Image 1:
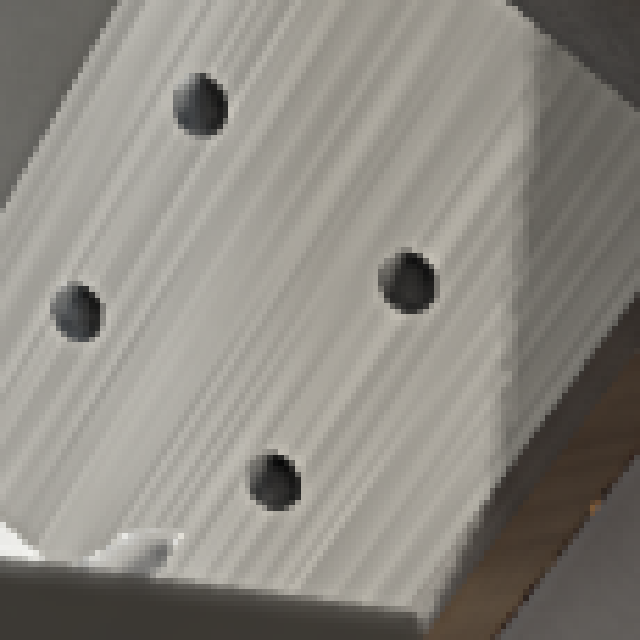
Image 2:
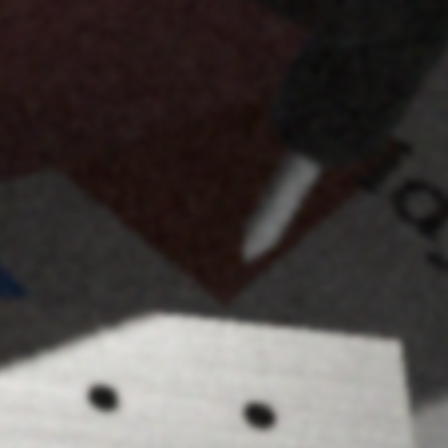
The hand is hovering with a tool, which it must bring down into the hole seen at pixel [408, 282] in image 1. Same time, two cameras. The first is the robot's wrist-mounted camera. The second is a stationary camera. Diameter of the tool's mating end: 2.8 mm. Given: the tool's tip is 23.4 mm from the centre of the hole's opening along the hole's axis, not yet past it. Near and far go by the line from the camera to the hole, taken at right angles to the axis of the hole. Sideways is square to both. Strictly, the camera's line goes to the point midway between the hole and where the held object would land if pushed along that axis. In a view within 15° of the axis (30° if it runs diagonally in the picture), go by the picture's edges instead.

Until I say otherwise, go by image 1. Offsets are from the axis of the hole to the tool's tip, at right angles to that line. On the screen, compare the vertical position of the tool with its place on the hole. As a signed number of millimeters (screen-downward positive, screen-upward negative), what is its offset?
+3.3 mm
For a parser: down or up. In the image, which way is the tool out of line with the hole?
down
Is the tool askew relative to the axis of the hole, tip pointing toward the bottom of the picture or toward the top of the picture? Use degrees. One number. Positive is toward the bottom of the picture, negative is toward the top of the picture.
2
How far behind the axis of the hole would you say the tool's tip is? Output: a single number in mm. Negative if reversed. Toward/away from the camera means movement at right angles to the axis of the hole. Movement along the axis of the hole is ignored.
4.7
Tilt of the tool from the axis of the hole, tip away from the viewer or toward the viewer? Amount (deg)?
2° away
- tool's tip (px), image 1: (178, 530)
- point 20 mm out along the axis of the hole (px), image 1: (234, 407)
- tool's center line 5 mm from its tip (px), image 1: (132, 562)
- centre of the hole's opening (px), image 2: (103, 398)
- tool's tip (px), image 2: (246, 258)
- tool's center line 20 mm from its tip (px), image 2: (323, 128)
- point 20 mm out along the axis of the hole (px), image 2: (174, 288)
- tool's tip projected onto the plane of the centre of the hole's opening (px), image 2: (158, 388)
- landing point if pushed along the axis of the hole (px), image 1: (382, 377)
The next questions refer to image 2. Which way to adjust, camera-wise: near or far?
Near.
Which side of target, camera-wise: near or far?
Far.
